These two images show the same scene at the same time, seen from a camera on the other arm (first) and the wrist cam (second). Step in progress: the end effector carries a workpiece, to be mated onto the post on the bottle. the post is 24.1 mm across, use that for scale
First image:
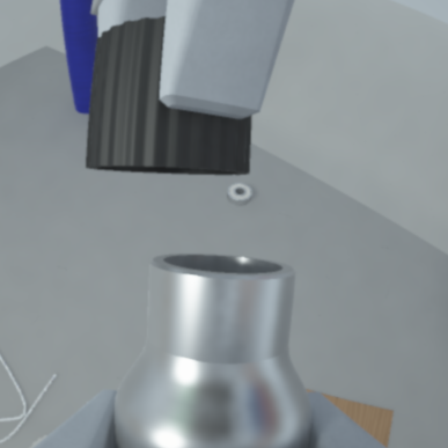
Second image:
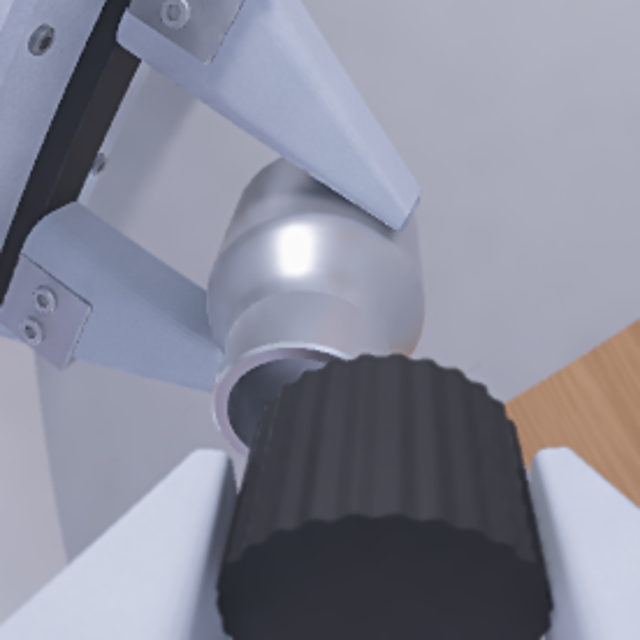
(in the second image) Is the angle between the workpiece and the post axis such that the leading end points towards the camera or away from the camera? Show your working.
If it were straight, the workpiece would be seen about 44° from end-on
It's seen about 41° from end-on
Its rear end leans 44 - 41 = 3° towards the camera, so its leading end points away from the camera
=> away

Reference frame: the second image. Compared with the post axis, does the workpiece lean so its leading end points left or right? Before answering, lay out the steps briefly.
Leading end at (386, 462)
20 mm back along its center line: (384, 599)
If it were straight, that would be at (390, 605)
The difference has a component of 7.0 px left
At about 11.04 px/mm, that's 7.0 / 11.04 = 0.6 mm
Its rear end leans asin(0.6 / 20) = 2° that way, so its leading end points right
=> right

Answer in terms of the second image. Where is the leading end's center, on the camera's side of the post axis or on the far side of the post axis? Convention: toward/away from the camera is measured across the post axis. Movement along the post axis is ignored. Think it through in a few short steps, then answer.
The second image: leading end at (386, 462), post at (301, 417)
The first image: leading end at (167, 170), post at (223, 263)
Let g be the gap along the axis, d the offset away from the second image's camera, and s the offset to the right in the second image
s ≈ 10.5 mm
In the second image it looks 3.9 mm out along the axis: 0.66 g + 0.75 d - 0.06 s = 3.9
In the first image it looks 15.8 mm out along the axis: 0.99 g + 0.06 d + 0.12 s = 15.8
Solving: g = 15.1 mm, d = -7.3 mm
=> camera's side
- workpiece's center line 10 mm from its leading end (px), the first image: (170, 116)
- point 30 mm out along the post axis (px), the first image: (236, 85)
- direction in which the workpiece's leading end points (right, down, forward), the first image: [-0.04, 1.00, 0.06]
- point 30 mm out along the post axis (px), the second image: (280, 599)
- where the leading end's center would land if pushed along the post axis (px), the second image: (385, 380)
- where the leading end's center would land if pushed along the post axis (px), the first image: (161, 253)

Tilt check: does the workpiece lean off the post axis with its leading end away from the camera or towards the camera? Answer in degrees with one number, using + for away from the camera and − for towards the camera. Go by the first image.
3

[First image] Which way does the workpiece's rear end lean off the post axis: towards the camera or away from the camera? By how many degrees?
3° towards
